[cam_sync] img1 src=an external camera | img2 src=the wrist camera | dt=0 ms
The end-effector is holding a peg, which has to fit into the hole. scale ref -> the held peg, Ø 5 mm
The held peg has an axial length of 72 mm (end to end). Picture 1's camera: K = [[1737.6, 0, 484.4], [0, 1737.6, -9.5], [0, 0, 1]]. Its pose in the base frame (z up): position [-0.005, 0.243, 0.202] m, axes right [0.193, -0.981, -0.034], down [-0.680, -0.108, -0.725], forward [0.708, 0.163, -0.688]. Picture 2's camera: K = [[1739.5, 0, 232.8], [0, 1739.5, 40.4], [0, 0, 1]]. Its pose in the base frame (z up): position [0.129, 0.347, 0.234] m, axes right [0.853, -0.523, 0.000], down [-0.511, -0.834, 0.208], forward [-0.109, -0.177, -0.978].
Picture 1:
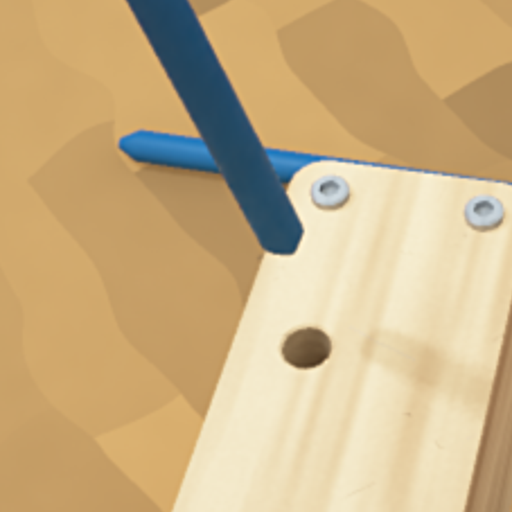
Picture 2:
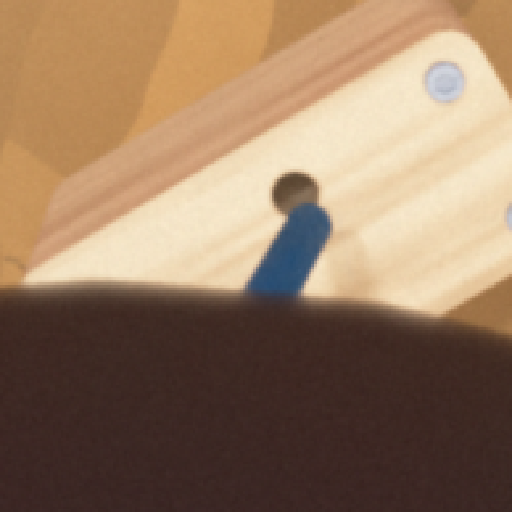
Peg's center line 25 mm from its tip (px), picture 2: (277, 282)

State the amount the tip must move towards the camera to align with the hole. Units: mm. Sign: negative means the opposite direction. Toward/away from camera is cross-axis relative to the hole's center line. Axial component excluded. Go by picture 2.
-1.8

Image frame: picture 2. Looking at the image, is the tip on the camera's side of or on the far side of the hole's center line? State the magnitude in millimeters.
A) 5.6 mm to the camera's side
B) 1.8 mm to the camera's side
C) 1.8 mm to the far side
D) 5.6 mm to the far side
B
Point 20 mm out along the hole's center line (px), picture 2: (302, 251)
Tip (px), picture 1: (289, 249)

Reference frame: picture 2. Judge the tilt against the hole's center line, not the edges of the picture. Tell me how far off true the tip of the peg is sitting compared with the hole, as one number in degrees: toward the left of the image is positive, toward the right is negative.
-10°

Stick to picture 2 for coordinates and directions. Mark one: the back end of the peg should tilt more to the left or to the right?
right
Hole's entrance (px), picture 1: (306, 346)
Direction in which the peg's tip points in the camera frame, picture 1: [0.20, 0.64, 0.74]
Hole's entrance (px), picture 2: (295, 195)
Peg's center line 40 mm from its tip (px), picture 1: (166, 17)
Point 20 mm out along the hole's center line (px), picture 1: (287, 235)
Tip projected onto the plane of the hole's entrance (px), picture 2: (307, 180)
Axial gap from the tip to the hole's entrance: 14.7 mm

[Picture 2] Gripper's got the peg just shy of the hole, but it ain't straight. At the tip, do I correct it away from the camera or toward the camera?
Toward

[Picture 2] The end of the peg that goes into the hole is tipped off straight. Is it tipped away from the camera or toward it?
away

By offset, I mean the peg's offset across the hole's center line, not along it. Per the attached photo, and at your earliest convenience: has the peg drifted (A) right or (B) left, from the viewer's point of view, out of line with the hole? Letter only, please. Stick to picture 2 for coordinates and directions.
A

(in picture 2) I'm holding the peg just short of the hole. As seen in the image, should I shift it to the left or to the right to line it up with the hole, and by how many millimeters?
To the left, 1.6 mm
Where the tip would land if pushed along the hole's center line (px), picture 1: (303, 329)
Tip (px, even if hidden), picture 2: (313, 218)

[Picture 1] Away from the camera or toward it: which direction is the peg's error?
Away from the camera.

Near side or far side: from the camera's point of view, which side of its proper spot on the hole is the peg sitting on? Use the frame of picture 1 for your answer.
Far side
